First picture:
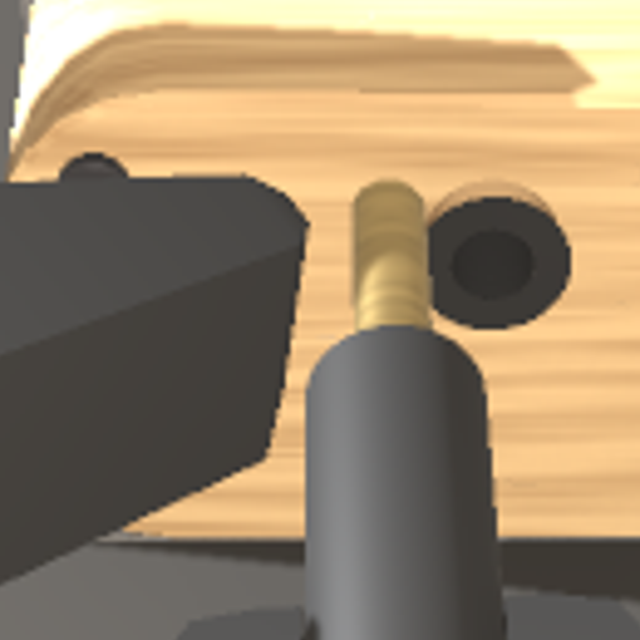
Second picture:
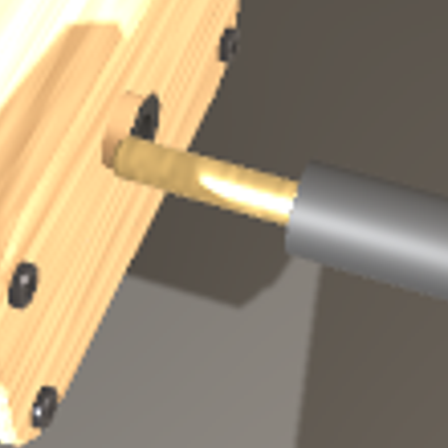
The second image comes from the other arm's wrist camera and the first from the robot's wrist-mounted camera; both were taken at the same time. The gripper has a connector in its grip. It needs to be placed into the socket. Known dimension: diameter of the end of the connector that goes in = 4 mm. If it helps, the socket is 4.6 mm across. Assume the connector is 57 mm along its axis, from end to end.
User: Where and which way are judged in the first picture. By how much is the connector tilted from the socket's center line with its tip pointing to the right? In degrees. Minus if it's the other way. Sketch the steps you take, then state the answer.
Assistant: Tip at (388, 205)
30 mm back along its center line: (401, 552)
If it were straight, that would be at (401, 552)
The difference has a component of 0.0 px to the left
At about 21.84 px/mm, that's 0.0 / 21.84 = 0.0 mm
Its tail end leans asin(0.0 / 30) = 0° that way
Final answer: 0

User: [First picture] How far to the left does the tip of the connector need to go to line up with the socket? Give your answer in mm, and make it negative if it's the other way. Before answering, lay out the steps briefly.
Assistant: Tip at (388, 205), socket at (492, 264)
Gap along the axis ≈ 0.1 mm
Pushed straight in, it lands at (388, 203)
Its miss has a component of 100.4 px to the left
Scale that way ≈ 18.37 px/mm
Offset = 100.4 / 18.37 = 5.5 mm
Final answer: -5.5

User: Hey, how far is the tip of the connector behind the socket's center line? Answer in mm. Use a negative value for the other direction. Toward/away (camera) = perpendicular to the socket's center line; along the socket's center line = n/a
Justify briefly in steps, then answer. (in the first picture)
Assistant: The first picture: tip at (388, 205), socket at (492, 264)
The second picture: tip at (117, 154), socket at (142, 136)
Let g be the gap along the axis, d the offset away from the first picture's camera, and s the offset to the right in the first picture
s ≈ -5.5 mm
In the first picture it looks -3.7 mm out along the axis: 0.55 g + 0.84 d + 0.03 s = -3.7
In the second picture it looks -1.8 mm out along the axis: 0.96 g + 0.24 d + 0.16 s = -1.8
Solving: g = 0.1 mm, d = -4.3 mm
Final answer: -4.3
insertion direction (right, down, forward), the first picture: [-0.03, -0.61, 0.79]
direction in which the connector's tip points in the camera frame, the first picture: [-0.03, -0.61, 0.79]
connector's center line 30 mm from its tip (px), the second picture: (429, 242)
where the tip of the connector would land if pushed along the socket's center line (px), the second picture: (116, 154)

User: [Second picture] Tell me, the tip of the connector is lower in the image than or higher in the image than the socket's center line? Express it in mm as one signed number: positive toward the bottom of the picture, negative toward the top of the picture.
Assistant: 2.3

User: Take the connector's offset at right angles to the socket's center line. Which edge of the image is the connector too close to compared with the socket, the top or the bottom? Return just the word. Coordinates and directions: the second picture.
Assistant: bottom

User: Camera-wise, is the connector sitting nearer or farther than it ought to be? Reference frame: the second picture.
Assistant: nearer
